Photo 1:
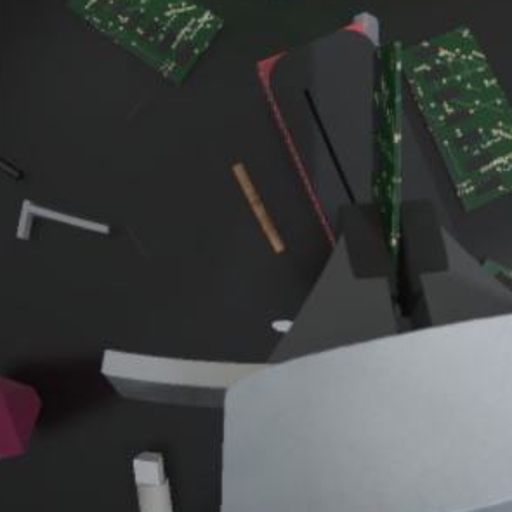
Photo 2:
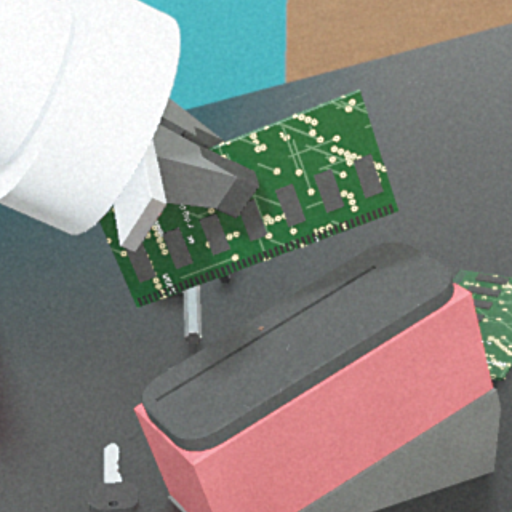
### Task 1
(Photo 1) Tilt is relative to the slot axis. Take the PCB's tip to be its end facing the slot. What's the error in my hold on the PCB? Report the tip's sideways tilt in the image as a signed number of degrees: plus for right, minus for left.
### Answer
5.9°
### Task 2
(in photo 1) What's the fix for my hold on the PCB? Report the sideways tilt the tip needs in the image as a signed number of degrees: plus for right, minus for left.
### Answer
-5.9°
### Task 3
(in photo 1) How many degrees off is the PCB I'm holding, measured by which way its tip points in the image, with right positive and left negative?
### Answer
5.9°
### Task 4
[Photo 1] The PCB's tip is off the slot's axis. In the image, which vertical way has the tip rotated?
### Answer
Up
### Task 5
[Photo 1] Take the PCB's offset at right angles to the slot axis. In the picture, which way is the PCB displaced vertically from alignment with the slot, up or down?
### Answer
Up
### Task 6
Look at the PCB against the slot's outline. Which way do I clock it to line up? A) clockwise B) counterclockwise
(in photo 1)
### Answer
B
